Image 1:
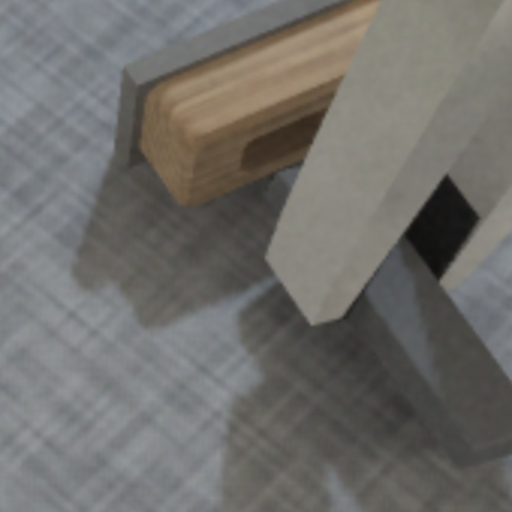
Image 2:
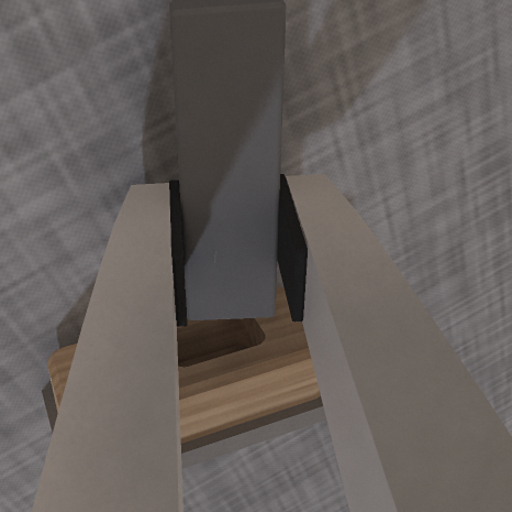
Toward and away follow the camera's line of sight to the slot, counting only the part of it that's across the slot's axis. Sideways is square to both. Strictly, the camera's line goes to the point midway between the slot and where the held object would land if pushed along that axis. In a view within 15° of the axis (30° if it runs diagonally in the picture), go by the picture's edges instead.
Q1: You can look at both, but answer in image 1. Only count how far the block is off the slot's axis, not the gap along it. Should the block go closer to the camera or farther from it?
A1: Farther

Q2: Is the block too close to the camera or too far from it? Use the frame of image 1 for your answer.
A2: Too close

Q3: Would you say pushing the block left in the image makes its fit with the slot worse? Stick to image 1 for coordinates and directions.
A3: Yes

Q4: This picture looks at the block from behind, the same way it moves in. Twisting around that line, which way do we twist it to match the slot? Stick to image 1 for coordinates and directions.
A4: Counterclockwise.

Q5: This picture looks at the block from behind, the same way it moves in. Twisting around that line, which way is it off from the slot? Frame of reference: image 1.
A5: Clockwise.

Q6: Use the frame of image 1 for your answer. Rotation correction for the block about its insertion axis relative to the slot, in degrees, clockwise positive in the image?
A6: -19

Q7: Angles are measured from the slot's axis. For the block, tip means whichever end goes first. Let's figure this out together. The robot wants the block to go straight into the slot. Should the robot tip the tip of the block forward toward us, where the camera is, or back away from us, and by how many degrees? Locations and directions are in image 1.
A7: Back away from us, 2 degrees.
